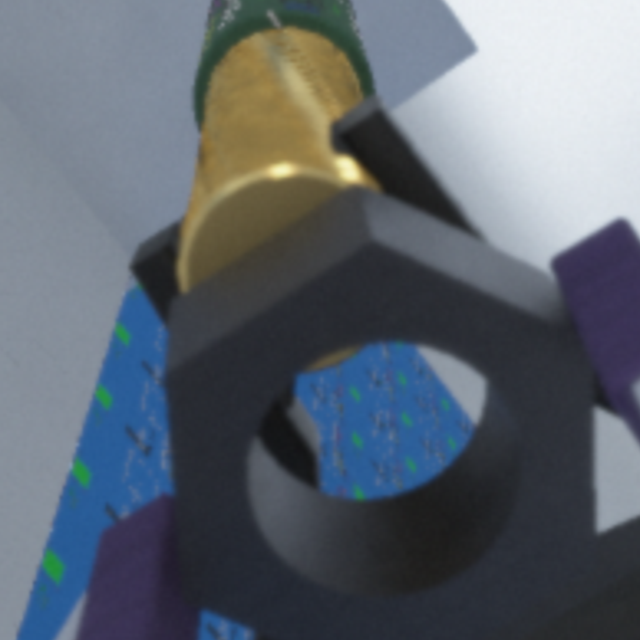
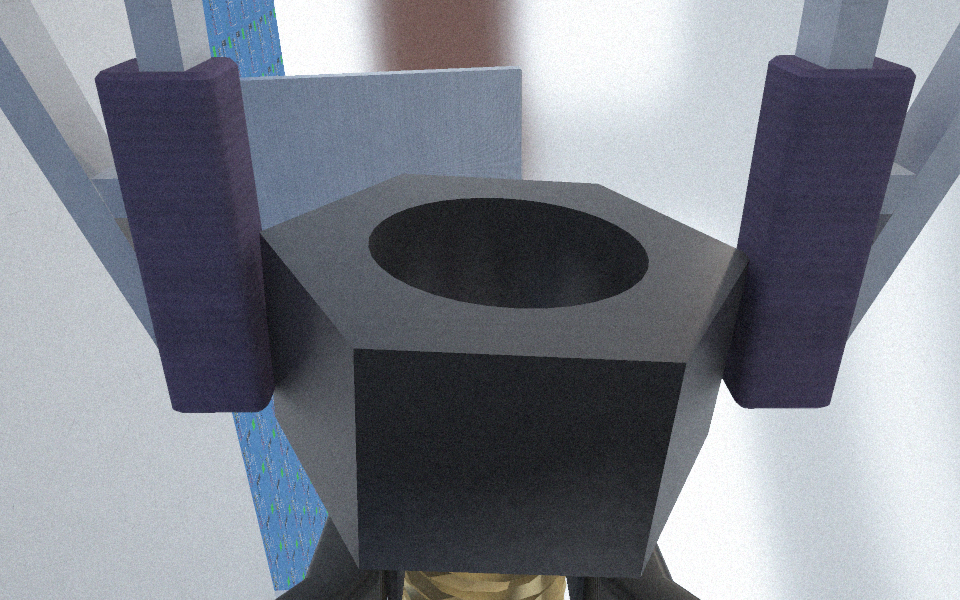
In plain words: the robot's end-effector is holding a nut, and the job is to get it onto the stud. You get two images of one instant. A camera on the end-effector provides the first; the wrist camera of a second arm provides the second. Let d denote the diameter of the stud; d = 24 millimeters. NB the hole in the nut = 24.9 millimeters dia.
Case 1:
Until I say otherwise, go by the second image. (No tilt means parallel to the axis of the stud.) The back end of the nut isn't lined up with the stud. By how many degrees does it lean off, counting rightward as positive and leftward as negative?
+2°
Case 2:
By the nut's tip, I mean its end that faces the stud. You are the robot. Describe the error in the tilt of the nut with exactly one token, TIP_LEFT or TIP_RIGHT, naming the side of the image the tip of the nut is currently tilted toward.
TIP_LEFT
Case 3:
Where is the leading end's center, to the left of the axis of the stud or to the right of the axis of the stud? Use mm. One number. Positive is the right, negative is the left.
0.9
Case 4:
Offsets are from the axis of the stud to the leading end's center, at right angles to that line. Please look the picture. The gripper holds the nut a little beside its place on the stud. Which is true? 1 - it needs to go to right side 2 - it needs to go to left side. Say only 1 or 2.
2
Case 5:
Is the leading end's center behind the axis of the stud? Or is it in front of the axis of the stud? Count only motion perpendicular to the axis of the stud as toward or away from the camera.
In front
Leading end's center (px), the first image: (366,387)
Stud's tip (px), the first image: (291,274)
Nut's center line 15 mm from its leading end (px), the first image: (380,447)
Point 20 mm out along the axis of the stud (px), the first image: (293,346)
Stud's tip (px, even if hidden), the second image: (487,383)
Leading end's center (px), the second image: (493,428)
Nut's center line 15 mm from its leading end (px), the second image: (504,297)
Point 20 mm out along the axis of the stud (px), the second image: (492,228)
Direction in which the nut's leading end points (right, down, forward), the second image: [-0.06, 0.89, 0.45]
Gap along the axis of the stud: 3.5 mm
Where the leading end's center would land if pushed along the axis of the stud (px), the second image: (492,455)
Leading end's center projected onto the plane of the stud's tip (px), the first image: (364,373)
